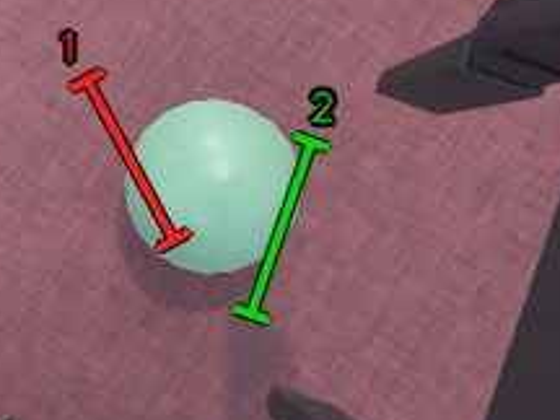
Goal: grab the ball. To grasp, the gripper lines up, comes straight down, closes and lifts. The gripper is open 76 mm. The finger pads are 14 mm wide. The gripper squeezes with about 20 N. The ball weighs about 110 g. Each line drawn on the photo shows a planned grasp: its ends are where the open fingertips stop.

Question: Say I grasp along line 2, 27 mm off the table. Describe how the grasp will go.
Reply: A finger catches its edge, and pushes it aside.
